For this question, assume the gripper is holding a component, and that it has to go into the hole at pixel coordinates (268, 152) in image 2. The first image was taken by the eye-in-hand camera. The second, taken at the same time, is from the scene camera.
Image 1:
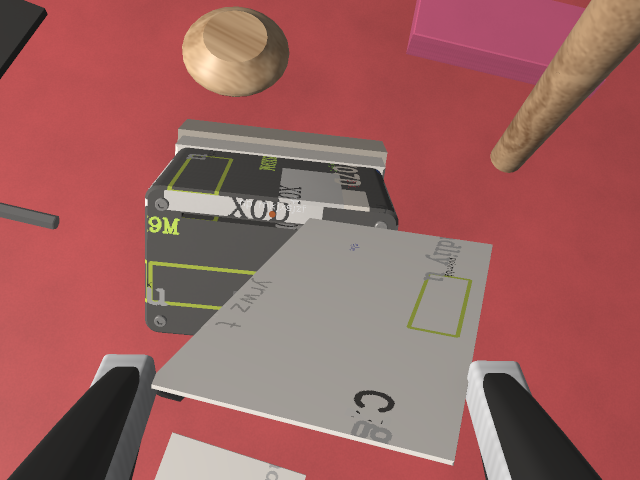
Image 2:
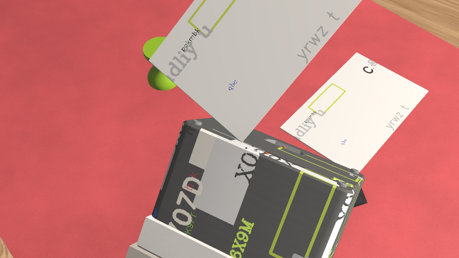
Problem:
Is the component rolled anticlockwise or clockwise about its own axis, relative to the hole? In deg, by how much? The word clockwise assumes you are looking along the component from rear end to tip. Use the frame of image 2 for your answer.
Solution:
anticlockwise, 6°

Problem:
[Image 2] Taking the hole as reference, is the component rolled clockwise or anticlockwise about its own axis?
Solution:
anticlockwise

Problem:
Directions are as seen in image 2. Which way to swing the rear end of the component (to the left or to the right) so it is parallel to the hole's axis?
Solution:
left

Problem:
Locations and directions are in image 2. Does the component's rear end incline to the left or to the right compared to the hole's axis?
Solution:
right

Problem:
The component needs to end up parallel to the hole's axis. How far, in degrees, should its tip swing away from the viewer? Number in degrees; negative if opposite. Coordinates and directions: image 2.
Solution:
-4

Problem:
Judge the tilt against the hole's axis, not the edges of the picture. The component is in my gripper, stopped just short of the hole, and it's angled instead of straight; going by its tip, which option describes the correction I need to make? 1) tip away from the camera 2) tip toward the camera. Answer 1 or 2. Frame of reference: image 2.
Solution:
2

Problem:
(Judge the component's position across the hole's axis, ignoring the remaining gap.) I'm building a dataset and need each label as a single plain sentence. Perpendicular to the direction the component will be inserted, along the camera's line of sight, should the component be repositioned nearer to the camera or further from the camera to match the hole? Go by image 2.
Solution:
It should be repositioned nearer to the camera.

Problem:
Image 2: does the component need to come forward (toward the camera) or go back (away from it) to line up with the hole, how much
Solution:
forward, 5 mm
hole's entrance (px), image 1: (271, 224)
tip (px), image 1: (397, 231)
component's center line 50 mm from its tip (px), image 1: (349, 315)
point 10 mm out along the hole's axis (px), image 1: (269, 237)
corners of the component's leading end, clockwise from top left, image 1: (314, 218), (487, 243), (487, 246), (314, 221)
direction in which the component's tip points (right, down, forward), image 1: [0.32, -0.38, 0.87]
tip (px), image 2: (194, 101)
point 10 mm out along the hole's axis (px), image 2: (277, 130)
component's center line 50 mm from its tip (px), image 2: (269, 7)
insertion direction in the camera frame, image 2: [-0.33, 0.93, 0.17]
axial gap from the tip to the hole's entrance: 9 mm
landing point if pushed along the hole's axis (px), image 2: (187, 121)
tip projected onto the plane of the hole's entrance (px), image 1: (393, 220)
